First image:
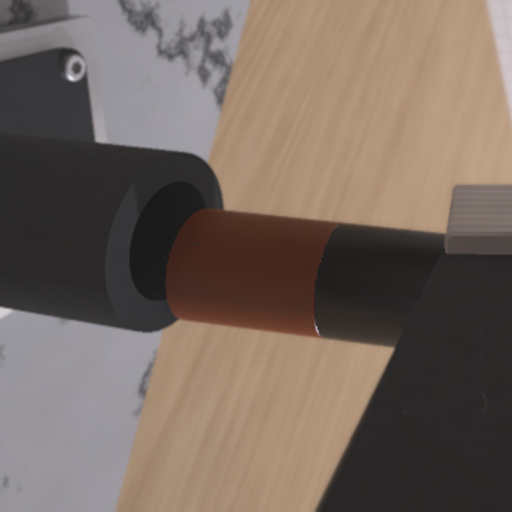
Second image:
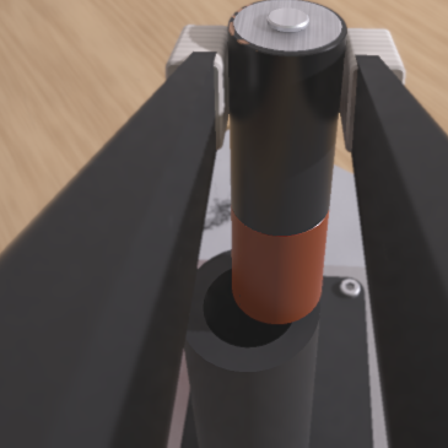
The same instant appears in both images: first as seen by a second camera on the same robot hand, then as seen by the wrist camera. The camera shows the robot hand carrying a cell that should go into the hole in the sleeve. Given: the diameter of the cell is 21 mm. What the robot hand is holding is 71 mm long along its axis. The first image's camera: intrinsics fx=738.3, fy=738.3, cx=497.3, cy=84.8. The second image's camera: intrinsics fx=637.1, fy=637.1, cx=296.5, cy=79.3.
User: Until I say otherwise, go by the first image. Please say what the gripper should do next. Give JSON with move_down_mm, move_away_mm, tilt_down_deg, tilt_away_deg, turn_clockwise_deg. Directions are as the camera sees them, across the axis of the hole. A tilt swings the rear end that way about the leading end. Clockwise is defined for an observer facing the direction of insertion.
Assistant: {"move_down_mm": -3.4, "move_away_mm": -6.0, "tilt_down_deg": 2, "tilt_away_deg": -4, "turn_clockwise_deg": 0}
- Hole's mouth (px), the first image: [171, 240]
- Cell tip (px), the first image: [196, 263]
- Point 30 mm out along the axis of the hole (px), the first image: [319, 261]
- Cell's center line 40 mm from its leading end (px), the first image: [399, 287]
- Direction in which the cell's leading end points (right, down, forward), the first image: [-0.99, -0.07, 0.16]
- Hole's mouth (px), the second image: [250, 303]
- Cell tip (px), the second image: [277, 286]
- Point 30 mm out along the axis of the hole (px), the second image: [247, 218]
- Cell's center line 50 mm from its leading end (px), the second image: [284, 115]
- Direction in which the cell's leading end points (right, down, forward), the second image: [-0.04, 0.84, 0.55]
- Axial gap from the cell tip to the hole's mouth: 2.4 mm
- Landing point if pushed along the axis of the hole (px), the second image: [276, 292]
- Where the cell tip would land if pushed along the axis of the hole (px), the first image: [185, 261]
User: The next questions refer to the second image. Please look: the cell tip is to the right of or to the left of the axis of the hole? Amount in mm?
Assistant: Right, 6.3 mm
